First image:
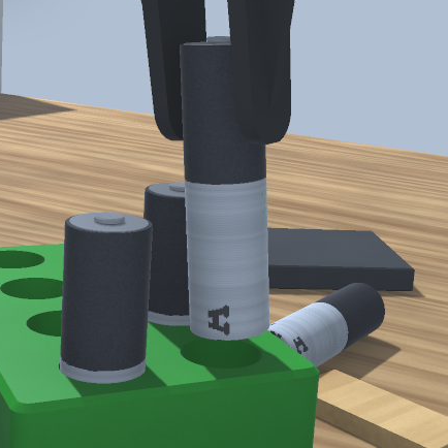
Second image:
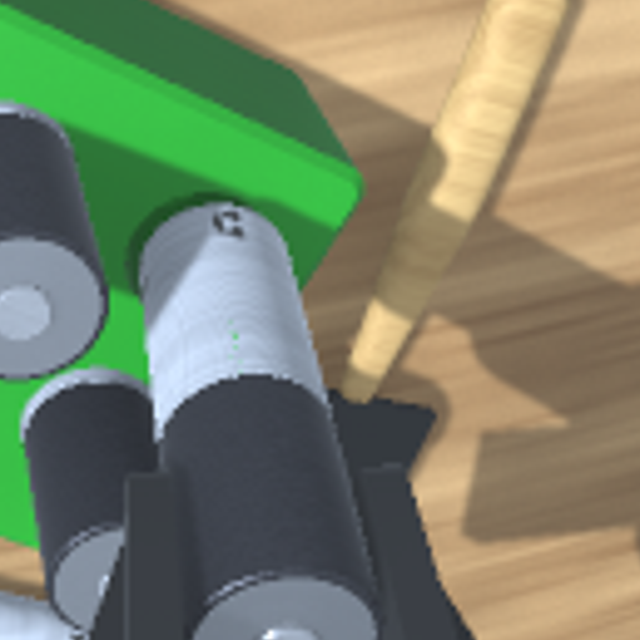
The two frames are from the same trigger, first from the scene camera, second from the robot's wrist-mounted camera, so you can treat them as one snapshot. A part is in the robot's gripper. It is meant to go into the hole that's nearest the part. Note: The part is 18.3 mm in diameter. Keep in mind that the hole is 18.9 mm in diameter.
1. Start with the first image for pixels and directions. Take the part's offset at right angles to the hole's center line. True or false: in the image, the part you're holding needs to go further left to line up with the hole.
True

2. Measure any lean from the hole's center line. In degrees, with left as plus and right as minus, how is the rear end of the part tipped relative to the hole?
+5°

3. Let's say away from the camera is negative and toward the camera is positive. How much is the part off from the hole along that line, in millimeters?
-1 mm

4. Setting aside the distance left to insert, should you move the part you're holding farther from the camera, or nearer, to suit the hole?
Nearer

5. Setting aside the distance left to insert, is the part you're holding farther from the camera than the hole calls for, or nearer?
Farther
